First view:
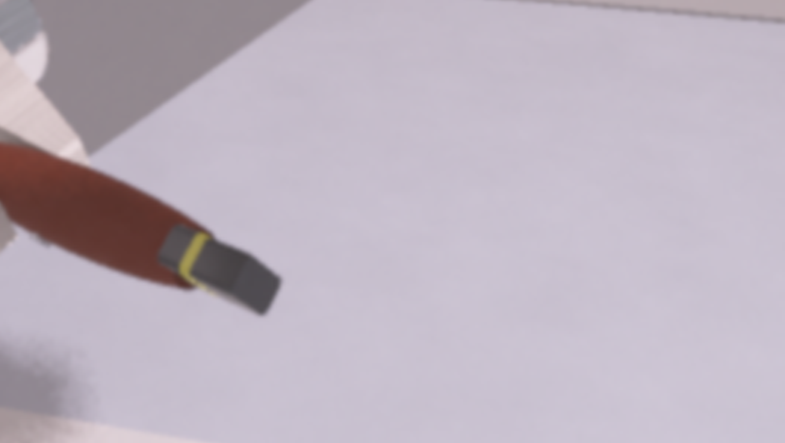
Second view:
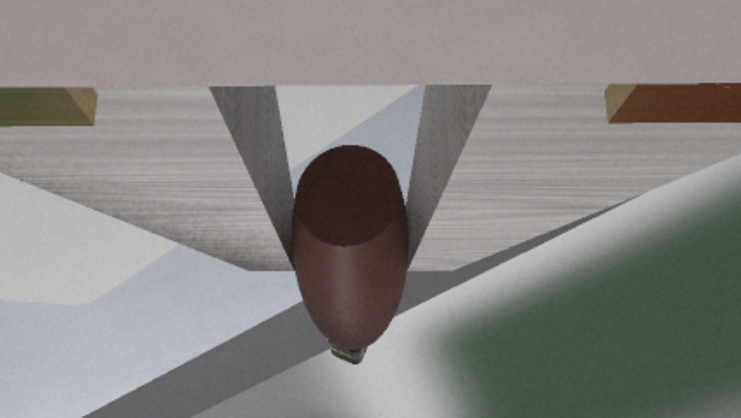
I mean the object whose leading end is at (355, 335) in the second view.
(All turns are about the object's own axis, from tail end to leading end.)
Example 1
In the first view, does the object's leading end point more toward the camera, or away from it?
Toward

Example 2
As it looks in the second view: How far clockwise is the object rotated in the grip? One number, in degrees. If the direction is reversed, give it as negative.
24
